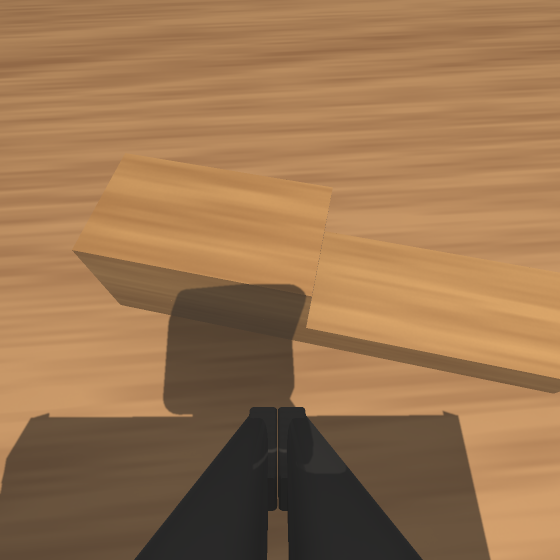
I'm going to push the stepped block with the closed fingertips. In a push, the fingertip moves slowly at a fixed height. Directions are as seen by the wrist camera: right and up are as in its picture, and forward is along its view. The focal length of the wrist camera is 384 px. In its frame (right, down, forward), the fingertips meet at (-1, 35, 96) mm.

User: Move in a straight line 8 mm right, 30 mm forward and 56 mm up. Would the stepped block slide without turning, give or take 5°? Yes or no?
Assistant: No

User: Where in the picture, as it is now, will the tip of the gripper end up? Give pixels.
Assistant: (301, 216)

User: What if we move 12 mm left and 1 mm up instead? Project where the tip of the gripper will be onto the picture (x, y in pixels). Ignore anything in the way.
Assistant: (230, 418)

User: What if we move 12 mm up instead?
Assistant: (277, 372)

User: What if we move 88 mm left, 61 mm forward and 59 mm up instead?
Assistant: (65, 222)

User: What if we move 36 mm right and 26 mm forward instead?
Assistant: (390, 391)
